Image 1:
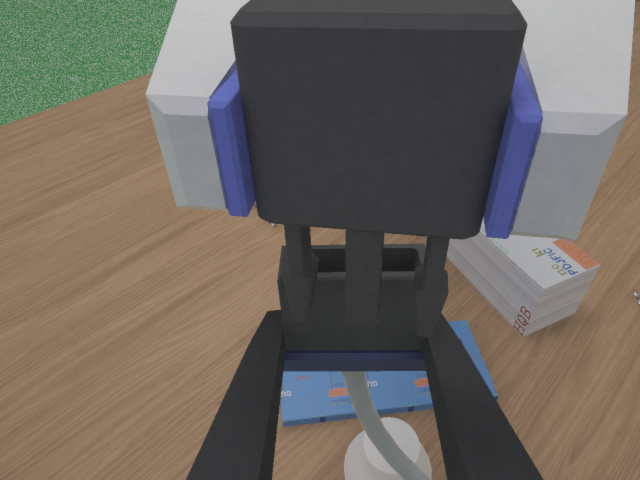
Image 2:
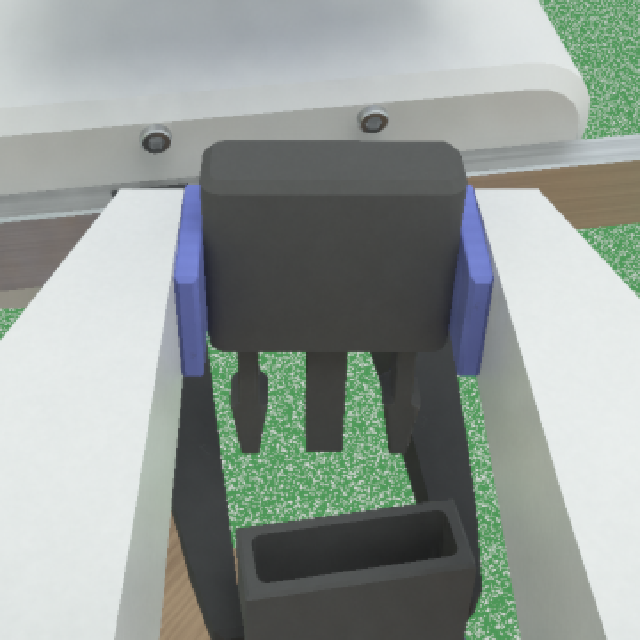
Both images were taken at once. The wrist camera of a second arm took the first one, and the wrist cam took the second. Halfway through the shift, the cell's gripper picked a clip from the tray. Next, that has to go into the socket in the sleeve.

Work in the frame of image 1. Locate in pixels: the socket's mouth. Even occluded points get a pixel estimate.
x=353, y=259
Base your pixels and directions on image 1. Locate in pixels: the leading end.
x=363, y=314
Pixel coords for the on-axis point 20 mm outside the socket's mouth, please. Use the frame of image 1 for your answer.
x=355, y=156
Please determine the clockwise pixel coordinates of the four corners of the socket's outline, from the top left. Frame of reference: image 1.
x=289, y=249, x=417, y=247, x=422, y=271, x=286, y=272
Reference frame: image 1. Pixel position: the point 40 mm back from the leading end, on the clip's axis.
x=373, y=18
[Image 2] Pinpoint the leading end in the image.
x=323, y=435
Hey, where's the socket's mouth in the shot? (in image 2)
x=354, y=545
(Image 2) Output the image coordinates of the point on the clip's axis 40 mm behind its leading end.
x=332, y=169
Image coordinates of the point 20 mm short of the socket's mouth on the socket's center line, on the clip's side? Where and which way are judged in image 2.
x=362, y=425
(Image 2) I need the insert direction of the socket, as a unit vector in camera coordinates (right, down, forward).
[0.00, 0.81, 0.59]
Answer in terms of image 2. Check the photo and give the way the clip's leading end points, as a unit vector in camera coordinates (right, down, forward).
[0.00, 0.81, 0.59]
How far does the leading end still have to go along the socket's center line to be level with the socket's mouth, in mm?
1.9 mm
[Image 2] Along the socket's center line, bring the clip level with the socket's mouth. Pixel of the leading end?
x=323, y=445
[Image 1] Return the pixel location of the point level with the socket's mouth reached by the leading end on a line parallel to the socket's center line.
x=362, y=323
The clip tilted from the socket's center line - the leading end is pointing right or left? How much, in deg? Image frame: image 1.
0 deg
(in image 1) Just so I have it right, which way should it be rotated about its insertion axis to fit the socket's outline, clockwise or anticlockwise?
Anticlockwise
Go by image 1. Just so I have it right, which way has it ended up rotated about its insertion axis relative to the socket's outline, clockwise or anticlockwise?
Clockwise
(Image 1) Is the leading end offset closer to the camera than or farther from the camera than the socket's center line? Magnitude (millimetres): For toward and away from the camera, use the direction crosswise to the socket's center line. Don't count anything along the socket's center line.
closer, 14.0 mm
